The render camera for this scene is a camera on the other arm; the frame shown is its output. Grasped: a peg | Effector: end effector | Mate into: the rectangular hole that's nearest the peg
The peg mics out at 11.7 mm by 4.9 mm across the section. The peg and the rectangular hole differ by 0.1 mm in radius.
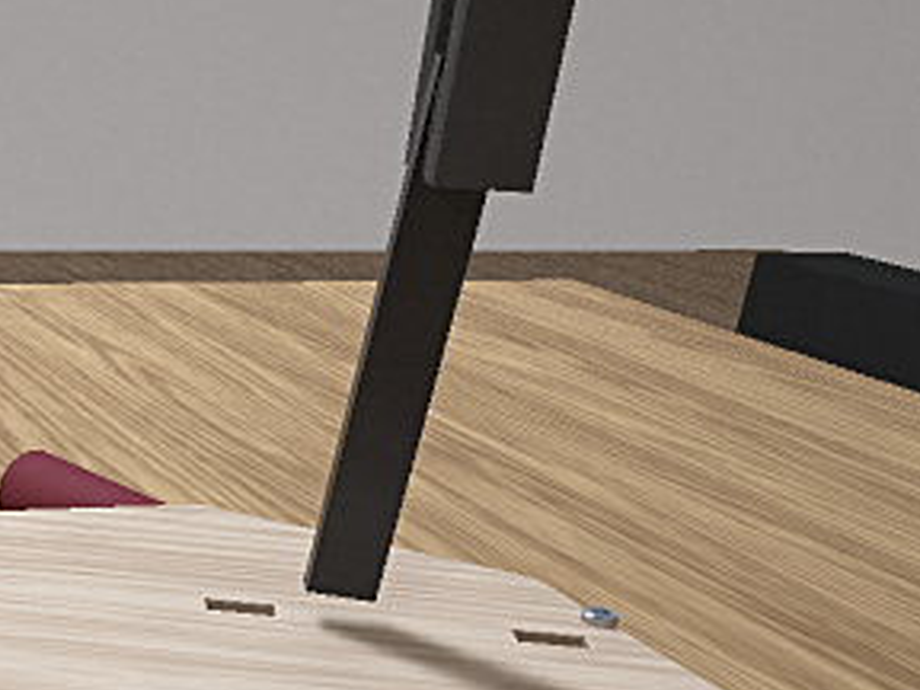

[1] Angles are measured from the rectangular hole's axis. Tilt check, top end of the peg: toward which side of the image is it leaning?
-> Right
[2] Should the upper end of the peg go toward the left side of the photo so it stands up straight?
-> Yes
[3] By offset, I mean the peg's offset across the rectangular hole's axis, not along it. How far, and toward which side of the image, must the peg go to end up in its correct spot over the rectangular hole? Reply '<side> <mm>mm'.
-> left 15.6mm
